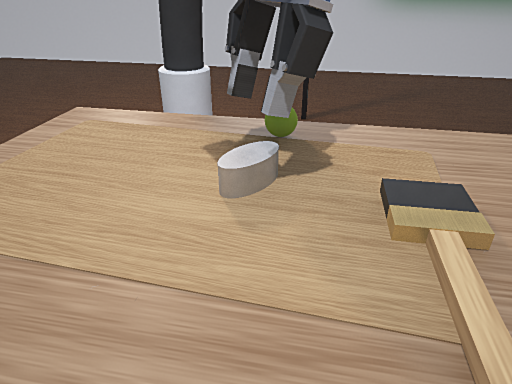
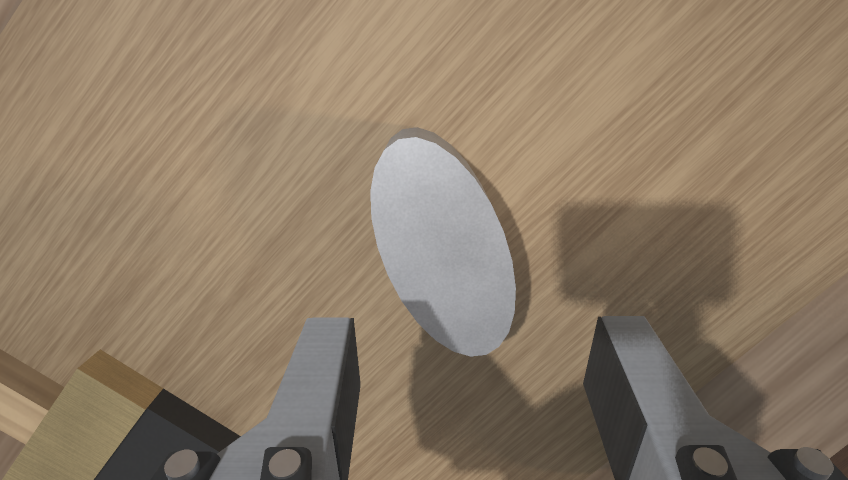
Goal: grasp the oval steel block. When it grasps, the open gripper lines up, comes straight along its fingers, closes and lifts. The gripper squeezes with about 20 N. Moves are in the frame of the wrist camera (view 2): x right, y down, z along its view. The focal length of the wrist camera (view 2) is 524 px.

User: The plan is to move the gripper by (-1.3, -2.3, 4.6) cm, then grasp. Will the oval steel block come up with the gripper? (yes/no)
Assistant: no
